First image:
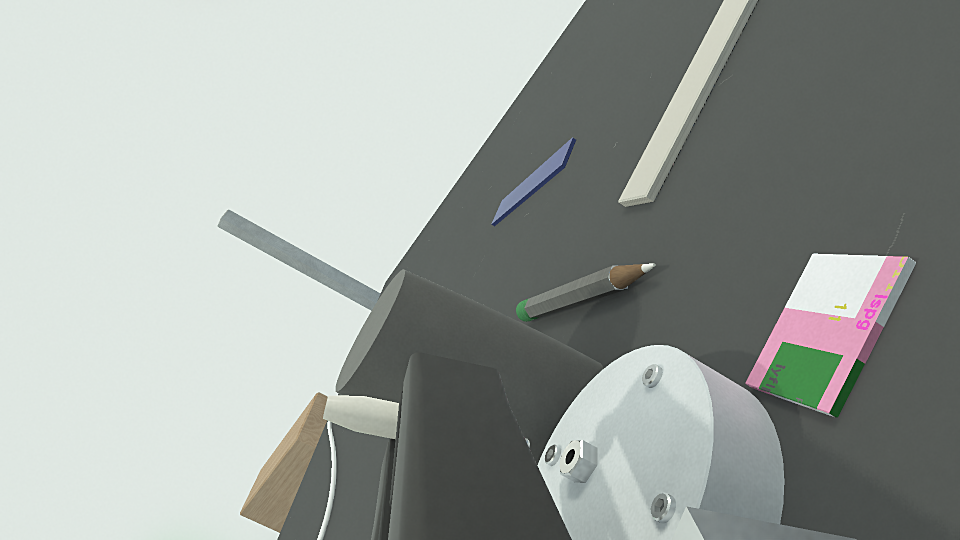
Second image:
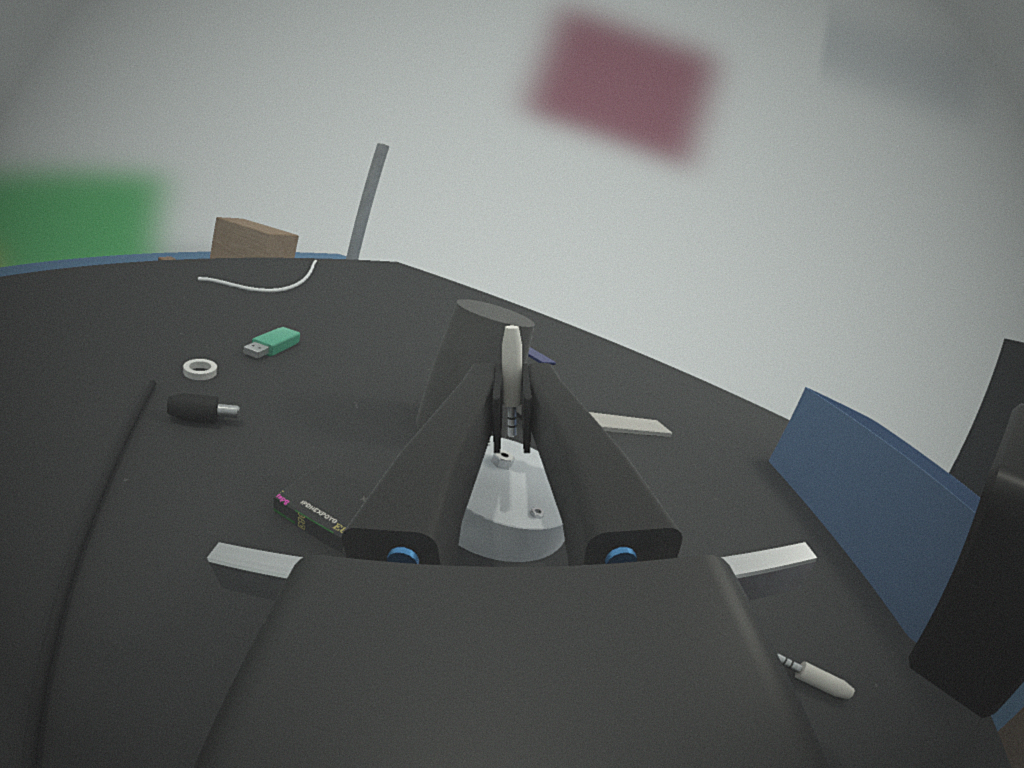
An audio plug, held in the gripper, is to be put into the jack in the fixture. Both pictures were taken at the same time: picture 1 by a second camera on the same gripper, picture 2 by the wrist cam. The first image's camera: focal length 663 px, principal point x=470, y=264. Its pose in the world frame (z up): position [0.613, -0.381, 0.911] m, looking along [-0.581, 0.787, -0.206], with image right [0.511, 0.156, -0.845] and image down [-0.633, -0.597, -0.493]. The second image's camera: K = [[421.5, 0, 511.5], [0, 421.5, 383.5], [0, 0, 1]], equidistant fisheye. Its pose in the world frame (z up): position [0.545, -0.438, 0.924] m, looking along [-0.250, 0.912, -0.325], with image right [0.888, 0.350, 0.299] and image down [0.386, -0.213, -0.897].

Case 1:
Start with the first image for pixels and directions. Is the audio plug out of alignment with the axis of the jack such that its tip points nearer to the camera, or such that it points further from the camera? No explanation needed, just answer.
Nearer
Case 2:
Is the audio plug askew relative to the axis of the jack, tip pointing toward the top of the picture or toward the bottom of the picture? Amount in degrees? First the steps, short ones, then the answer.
Tip at x=528, y=447
30 mm back along its center line: x=391, y=420
If it were straight, that would be at x=407, y=383
The difference has a component of 40.3 px toward the bottom of the picture
At about 4.92 px/mm, that's 40.3 / 4.92 = 8.2 mm
Its tail end leans asin(8.2 / 30) = 16° that way, so its tip points toward the top of the picture
Answer: Up, 16°
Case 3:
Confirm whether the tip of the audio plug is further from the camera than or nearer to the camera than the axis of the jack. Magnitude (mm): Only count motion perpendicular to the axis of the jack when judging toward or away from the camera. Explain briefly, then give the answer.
The first image: tip at x=528, y=447, jack at x=570, y=456
The second image: tip at x=512, y=435, jack at x=504, y=455
Let g be the gap along the axis, d the offset away from the first image's camera, and s the offset downward in the first image
s ≈ 2.5 mm
In the first image it looks 8.8 mm out along the axis: 0.89 g + 0.45 d = 8.8
In the second image it looks 0.2 mm across the axis (right is positive): -0.57 d - 0.82 s = 0.2
Solving: g = 11.9 mm, d = -3.9 mm
Answer: Nearer, 3.9 mm
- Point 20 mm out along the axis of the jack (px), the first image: x=496, y=417
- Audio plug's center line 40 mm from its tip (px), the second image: x=512, y=337
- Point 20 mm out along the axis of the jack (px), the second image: x=519, y=413
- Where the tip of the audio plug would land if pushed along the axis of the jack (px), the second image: x=503, y=460
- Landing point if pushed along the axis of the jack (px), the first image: x=572, y=470
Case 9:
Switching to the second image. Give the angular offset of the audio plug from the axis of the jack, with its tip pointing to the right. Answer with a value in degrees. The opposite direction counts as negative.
17
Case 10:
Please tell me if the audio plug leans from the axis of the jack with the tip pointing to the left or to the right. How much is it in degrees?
Right, 17°
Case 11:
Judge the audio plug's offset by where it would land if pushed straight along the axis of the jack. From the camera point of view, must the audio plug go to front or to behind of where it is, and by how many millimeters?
To behind, 4.6 mm
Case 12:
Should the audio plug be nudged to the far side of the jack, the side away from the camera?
Yes
